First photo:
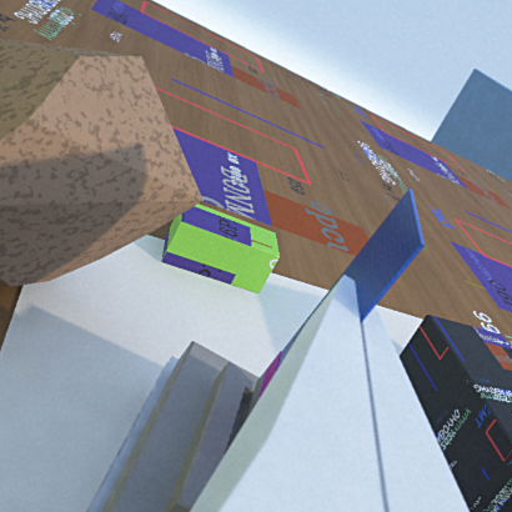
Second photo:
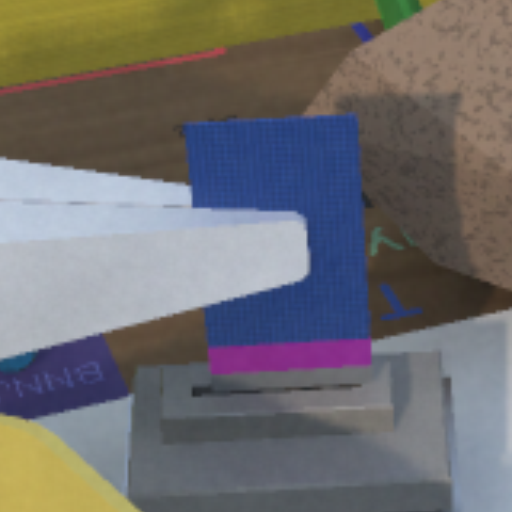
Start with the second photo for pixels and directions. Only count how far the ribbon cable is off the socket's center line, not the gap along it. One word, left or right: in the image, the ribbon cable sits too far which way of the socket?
right

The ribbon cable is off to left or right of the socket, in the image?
Right

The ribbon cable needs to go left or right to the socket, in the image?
Left

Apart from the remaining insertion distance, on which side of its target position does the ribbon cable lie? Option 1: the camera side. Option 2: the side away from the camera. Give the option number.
1
